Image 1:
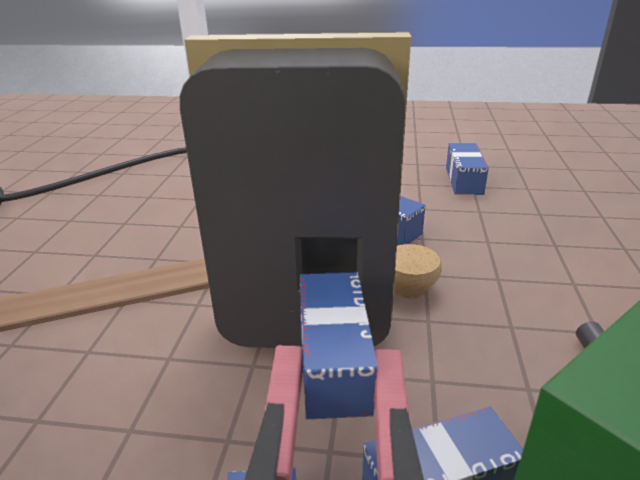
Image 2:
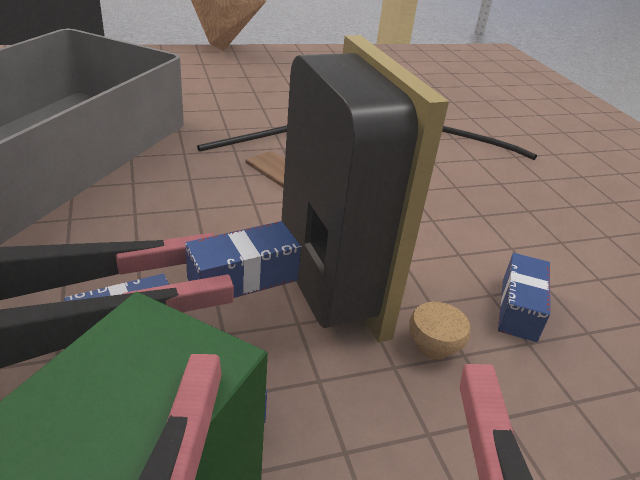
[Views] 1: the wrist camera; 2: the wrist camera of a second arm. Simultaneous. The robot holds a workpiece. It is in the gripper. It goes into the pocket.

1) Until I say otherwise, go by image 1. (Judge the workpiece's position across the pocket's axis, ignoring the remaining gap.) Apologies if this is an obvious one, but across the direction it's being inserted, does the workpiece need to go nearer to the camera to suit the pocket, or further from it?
nearer

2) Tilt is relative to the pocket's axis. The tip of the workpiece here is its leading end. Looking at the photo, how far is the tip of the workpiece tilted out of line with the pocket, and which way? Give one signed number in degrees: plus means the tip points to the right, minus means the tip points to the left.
-6°
